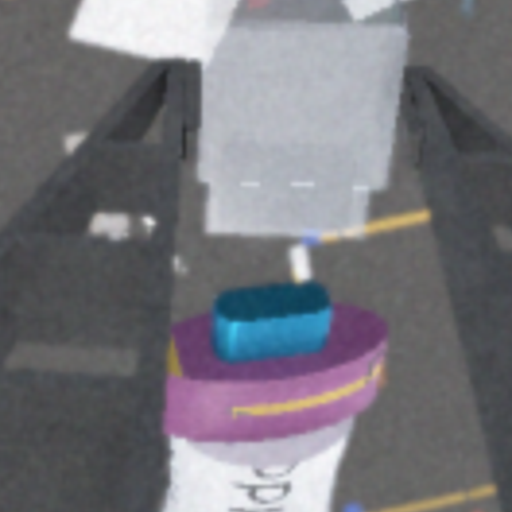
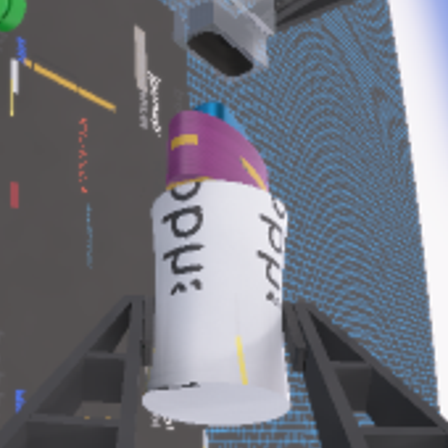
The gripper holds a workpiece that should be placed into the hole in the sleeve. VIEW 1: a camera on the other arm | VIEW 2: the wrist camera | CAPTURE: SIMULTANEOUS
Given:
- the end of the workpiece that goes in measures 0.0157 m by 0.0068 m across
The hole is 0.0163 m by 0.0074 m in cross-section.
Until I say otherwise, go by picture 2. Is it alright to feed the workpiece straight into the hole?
No. Twist the workpiece 13° anticlockwise, as seen from its tail end. Then guide it straight in.
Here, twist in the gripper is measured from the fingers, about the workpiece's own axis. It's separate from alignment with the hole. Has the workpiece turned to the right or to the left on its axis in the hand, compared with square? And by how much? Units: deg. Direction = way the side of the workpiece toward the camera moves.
left, 28°
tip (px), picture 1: [273, 300]
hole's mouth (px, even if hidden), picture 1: [283, 208]
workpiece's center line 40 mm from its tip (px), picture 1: [250, 484]
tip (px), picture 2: [220, 123]
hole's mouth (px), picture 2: [221, 54]
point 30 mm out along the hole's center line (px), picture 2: [220, 184]
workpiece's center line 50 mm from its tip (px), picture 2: [217, 371]
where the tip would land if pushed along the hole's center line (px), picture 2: [220, 55]
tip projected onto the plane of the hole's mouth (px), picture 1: [283, 208]
